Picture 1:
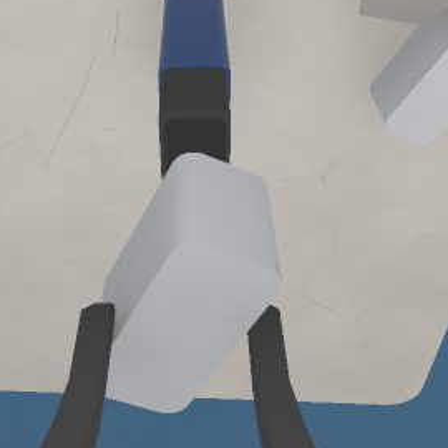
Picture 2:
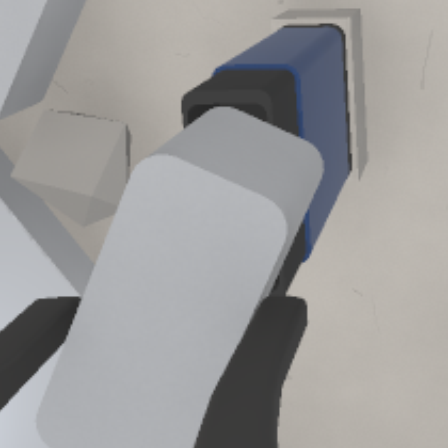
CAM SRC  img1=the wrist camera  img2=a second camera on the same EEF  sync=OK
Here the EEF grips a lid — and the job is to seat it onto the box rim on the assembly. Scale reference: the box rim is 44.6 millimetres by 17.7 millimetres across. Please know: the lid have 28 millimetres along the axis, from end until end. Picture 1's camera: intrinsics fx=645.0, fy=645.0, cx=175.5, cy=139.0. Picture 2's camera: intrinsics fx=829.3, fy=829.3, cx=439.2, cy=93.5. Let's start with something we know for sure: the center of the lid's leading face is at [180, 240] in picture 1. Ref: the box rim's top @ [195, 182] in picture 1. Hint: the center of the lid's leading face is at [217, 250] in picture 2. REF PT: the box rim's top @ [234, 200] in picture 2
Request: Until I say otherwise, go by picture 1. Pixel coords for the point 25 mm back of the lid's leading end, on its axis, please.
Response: [179, 327]
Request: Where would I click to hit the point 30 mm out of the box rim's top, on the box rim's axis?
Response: [196, 266]
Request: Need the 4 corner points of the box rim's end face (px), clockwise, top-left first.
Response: [157, 109], [231, 108], [228, 244], [165, 244]
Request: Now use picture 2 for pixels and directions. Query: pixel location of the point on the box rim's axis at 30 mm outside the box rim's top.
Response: [181, 263]
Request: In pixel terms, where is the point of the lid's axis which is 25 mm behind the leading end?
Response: [163, 320]
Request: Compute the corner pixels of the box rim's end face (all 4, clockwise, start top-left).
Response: [179, 90], [270, 89], [286, 304], [200, 304]
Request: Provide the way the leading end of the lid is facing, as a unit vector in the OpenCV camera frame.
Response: [0.04, -0.22, 0.98]
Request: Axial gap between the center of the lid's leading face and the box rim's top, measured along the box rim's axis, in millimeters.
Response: 22.6 mm
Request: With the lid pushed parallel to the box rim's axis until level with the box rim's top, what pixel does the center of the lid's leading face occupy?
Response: [252, 204]
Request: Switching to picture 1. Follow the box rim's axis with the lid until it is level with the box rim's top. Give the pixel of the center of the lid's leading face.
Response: [182, 179]
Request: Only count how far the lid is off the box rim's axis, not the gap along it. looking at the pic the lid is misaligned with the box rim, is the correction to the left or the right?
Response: to the right
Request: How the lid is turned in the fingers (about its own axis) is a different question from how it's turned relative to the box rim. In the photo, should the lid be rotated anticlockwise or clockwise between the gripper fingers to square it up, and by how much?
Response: It should be rotated 26° anticlockwise between the fingers.
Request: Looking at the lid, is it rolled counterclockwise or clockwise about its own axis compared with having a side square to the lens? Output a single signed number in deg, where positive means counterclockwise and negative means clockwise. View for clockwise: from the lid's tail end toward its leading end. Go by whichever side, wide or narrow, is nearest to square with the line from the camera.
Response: -24
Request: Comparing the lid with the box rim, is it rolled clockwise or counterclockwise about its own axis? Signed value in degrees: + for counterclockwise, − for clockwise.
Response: -26
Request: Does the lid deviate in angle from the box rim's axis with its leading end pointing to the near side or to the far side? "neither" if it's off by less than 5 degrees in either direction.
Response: neither
